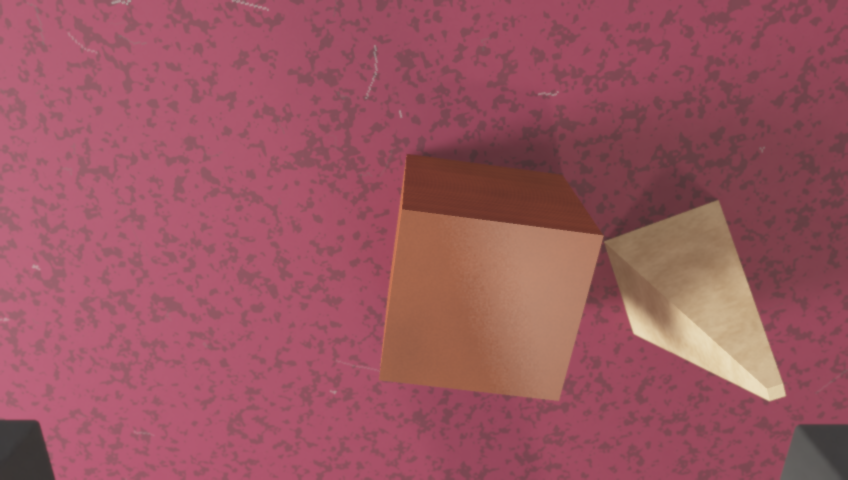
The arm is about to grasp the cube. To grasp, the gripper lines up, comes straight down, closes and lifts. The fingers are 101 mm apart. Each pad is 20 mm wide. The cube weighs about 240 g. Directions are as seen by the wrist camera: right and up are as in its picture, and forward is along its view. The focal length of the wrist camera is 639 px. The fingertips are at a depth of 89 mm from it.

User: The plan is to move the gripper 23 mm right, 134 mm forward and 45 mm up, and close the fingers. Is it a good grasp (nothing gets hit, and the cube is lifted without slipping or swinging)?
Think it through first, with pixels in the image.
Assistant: Open fingertips: (343, 206) and (632, 208)
Their height above the table: 42 mm
Way in: clear.
The fingers overlap it by 23 mm from their tips.
Width at the pads: 65 mm
Once gripped, the pads press on it head-on.
Weight: about 240 g
Center of mass: (477, 269), 29 mm horizontally from the middle of where it's gripped
The pads can hold that.
Answer: Yes

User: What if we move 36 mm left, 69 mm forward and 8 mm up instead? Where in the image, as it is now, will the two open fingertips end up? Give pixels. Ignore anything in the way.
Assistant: (70, 339) and (478, 341)
